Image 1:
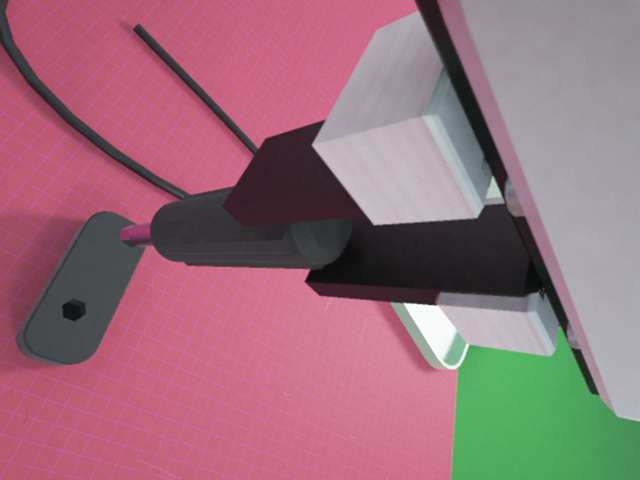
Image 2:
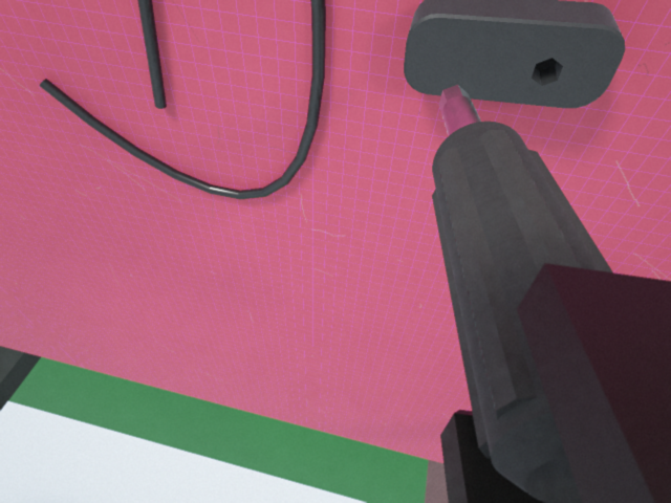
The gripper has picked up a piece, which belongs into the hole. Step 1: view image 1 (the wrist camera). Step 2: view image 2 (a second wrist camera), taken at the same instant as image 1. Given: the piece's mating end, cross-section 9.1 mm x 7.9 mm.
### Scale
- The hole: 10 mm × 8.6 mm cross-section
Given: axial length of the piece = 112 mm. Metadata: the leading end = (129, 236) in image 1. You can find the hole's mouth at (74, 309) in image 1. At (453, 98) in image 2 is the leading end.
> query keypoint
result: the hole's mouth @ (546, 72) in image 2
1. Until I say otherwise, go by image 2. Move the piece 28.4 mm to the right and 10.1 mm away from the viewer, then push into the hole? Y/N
No. Tilt the piece's back end 12° to the left and 6° away from the viewer, pivoting on its leading end. Turn it 7° anticlockwise, as seen from its back end. Then make that move, and push it straight in.
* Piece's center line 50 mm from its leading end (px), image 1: (192, 230)
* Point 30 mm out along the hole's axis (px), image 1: (94, 299)
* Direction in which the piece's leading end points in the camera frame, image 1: [-0.74, 0.03, 0.68]
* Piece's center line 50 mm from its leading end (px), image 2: (485, 182)
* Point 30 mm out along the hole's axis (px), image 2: (555, 120)
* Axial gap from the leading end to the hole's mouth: 26.6 mm
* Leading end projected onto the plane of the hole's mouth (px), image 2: (457, 59)
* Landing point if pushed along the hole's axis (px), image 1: (110, 250)
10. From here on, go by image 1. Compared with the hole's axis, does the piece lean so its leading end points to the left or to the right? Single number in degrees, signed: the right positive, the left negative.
-6
